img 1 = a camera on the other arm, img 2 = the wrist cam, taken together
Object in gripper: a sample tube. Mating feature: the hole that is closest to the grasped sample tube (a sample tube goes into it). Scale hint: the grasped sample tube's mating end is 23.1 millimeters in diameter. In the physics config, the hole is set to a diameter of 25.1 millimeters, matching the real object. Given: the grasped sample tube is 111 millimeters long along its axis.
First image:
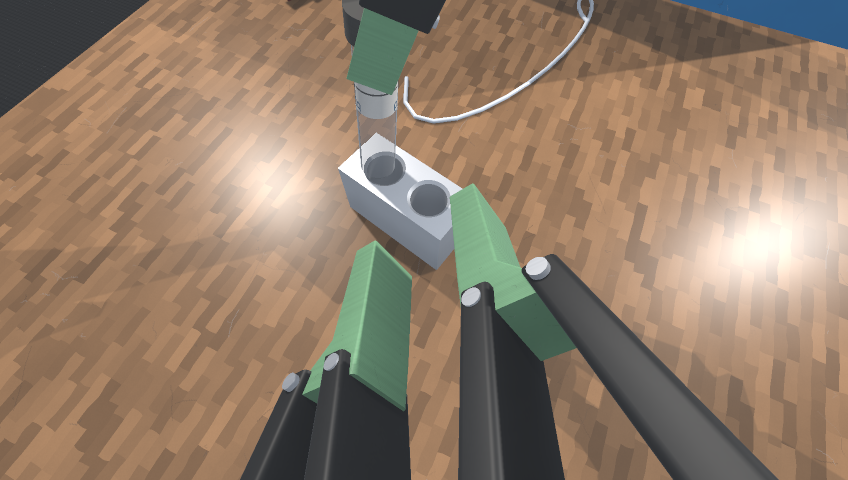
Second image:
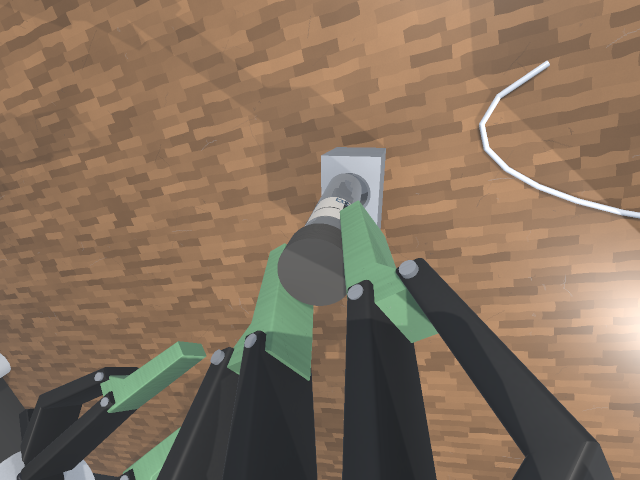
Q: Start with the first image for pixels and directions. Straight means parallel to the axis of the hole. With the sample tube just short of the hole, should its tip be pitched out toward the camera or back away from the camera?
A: Back away from the camera
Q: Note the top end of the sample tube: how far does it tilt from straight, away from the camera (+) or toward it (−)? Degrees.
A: 2°
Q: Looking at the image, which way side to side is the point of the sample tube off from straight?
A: Left
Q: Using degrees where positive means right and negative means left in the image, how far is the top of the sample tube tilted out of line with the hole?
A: 5°
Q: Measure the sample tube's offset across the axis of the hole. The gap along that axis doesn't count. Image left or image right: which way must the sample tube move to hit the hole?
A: Image right
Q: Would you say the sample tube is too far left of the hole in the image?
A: Yes
